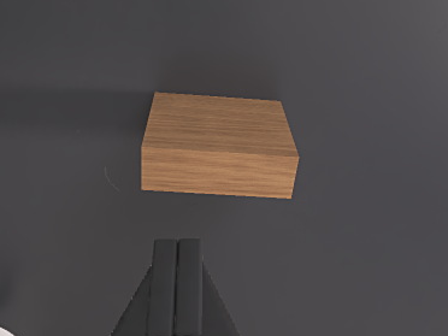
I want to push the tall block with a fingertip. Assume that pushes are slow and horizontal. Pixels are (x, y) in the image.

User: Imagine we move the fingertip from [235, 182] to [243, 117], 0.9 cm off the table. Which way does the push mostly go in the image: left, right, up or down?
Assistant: up

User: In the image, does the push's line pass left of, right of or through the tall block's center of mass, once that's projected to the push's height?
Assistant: Right of it

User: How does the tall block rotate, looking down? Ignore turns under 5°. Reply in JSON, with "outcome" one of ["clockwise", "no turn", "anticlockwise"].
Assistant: {"outcome": "anticlockwise"}
